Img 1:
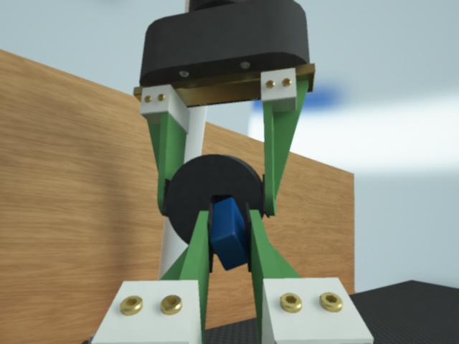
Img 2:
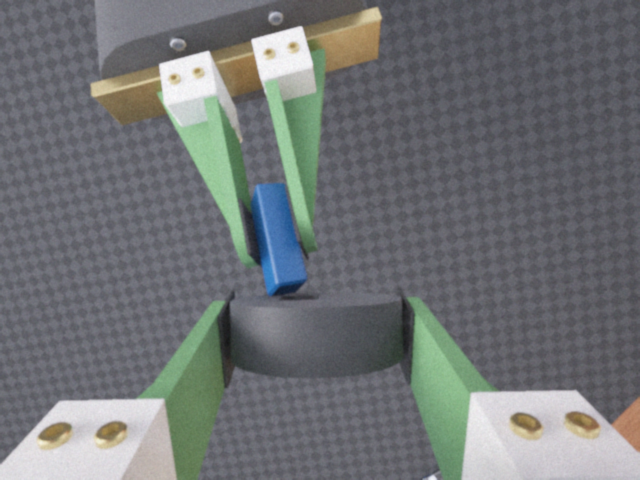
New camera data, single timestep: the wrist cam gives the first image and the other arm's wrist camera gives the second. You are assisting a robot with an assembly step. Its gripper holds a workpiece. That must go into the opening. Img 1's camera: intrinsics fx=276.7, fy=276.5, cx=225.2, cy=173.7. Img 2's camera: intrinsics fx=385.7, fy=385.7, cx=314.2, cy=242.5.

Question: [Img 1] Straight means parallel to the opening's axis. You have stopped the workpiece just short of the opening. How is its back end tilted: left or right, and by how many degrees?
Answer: Right, 13°
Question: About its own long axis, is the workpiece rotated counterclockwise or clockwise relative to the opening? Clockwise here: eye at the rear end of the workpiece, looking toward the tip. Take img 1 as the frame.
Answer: Counterclockwise
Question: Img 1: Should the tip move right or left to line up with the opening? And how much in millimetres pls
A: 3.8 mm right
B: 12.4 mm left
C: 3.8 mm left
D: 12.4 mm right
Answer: C
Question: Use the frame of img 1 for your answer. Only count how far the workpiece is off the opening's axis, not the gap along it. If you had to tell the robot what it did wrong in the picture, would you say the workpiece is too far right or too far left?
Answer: I'd say it's too far right.
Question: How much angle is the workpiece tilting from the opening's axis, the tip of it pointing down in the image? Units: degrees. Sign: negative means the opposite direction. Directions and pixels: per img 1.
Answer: -14
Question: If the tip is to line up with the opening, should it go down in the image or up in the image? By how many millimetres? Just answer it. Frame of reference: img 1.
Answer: 0.0 mm
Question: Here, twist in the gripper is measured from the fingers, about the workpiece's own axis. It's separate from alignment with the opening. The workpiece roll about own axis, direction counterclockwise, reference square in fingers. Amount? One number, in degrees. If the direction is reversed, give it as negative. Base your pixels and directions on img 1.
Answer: 23
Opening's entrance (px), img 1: [222, 211]
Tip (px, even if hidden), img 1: [229, 212]
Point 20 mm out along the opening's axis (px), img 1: [210, 220]
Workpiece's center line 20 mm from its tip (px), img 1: [229, 234]
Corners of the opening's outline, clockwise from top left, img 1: [209, 195], [233, 194], [235, 227], [211, 227]
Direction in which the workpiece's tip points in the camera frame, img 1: [0.00, -0.30, 0.95]
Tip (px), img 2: [287, 289]
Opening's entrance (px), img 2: [300, 297]
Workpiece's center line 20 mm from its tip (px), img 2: [274, 229]
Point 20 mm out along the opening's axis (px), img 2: [298, 231]
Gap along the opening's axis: 2.5 mm
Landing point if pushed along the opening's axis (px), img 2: [287, 298]
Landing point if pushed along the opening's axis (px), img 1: [230, 211]
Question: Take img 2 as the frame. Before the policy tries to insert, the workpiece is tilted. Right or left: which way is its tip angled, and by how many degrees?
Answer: Right, 11 degrees
